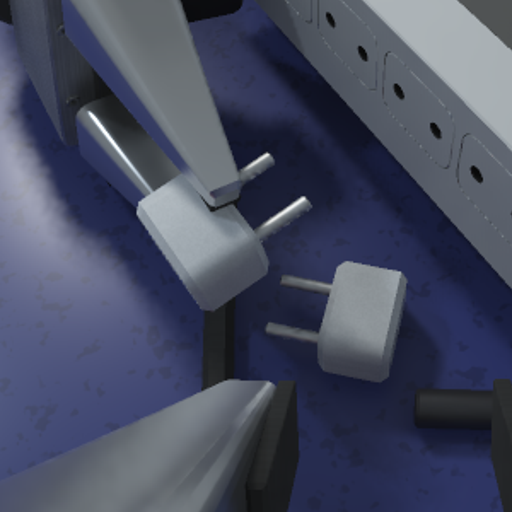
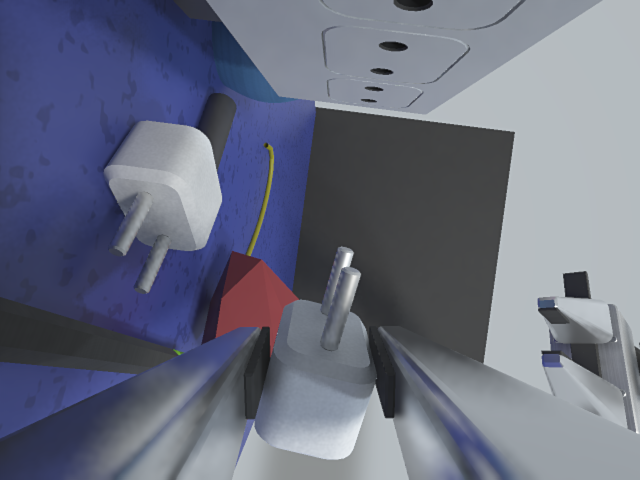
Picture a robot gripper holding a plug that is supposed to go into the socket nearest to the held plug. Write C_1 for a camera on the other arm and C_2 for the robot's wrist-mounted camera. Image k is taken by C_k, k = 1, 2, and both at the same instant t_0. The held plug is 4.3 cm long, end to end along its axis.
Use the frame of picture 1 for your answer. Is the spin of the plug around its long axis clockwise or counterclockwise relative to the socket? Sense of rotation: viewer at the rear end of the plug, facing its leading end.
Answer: Clockwise
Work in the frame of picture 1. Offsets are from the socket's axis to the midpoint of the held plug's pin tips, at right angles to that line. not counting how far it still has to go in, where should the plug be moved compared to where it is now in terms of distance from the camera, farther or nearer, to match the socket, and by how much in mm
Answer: nearer, 2.7 mm
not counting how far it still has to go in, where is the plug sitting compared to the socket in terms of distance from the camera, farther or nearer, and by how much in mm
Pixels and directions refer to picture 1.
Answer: farther, 2.7 mm
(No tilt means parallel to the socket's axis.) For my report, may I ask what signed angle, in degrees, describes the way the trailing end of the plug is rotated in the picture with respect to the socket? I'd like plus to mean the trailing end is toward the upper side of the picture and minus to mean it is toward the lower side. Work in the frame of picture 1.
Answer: -5.6°
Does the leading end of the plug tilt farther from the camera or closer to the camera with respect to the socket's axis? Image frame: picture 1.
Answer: Closer
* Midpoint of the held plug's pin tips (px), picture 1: [289, 179]
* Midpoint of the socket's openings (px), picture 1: [416, 110]
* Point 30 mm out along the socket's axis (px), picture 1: [336, 154]
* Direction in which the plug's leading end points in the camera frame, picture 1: [0.79, -0.55, 0.27]
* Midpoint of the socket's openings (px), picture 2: [386, 60]
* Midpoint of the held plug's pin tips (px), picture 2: [348, 258]
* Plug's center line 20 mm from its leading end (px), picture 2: [326, 332]
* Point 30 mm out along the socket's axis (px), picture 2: [367, 194]
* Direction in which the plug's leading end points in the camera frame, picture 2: [0.26, -0.94, -0.21]
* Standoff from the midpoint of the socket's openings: 45.5 mm
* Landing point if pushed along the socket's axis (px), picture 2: [377, 57]
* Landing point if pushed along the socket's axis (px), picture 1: [413, 112]
